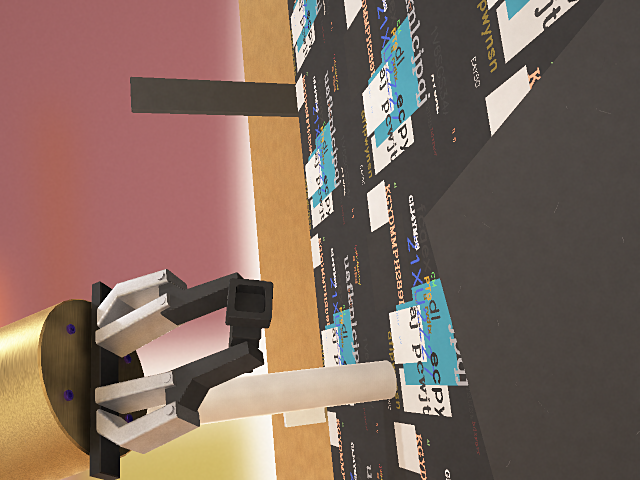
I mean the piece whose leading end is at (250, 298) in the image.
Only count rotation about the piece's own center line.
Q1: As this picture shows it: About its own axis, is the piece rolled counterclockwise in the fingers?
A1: no
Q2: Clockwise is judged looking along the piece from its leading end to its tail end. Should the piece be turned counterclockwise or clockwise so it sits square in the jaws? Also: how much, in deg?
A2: 11 degrees counterclockwise
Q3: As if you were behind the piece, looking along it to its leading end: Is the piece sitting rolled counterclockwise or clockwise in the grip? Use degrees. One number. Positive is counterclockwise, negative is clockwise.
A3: +11
